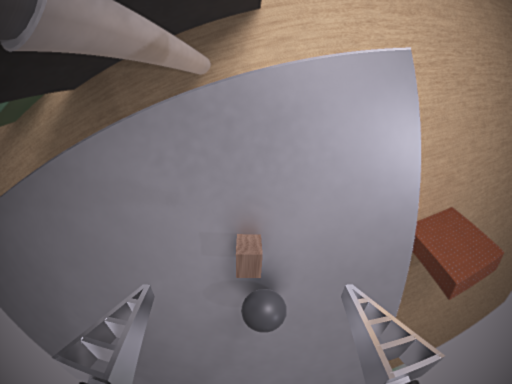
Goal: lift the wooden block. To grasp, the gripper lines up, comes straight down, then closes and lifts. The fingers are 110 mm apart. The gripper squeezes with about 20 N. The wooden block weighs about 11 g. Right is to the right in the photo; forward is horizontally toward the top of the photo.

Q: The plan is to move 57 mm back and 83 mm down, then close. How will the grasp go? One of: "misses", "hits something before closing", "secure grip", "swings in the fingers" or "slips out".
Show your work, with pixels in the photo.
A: Open fingertips: [192, 265] and [303, 265]
Their height above the table: 13 mm
Way in: clear.
The fingers overlap it by 16 mm from their tips.
Width at the pads: 22 mm
Once gripped, the pads press on it head-on.
Weight: about 11 g
Center of mass: [248, 256], 14 mm horizontally from the middle of where it's gripped
The pads can hold that.
Answer: secure grip

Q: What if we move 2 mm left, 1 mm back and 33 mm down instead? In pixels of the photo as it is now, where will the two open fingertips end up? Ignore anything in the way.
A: [165, 256] and [326, 256]

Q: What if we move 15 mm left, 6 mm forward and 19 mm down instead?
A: [137, 259] and [312, 263]

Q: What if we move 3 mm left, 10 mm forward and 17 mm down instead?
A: [151, 258] and [333, 259]

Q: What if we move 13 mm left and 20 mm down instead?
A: [143, 266] and [314, 269]

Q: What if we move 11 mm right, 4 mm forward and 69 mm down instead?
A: [191, 222] and [328, 221]

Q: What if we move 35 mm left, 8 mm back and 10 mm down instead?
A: [114, 281] and [281, 291]

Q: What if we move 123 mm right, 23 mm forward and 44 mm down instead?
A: [346, 215] and [451, 210]

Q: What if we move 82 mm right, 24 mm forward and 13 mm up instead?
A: [308, 281] and [466, 255]
